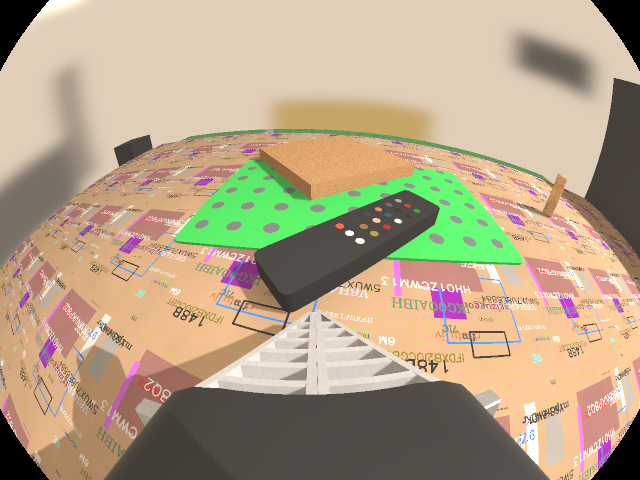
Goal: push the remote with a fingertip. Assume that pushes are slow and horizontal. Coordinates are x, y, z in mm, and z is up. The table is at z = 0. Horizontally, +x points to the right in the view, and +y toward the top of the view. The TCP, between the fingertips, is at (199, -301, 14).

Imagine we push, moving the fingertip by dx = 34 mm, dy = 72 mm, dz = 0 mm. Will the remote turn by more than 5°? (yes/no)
yes

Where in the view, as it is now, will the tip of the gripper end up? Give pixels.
(359, 242)

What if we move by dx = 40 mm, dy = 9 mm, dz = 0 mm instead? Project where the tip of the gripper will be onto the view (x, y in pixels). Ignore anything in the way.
(382, 308)

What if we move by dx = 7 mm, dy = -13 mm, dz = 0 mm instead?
(328, 344)

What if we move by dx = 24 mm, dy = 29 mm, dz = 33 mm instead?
(358, 245)

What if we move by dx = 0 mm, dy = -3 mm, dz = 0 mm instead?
(315, 327)

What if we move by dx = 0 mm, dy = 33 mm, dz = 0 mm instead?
(316, 279)

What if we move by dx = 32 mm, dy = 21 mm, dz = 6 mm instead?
(369, 287)

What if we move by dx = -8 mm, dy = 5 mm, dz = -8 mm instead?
(302, 322)

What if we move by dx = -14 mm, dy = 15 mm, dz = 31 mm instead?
(288, 264)
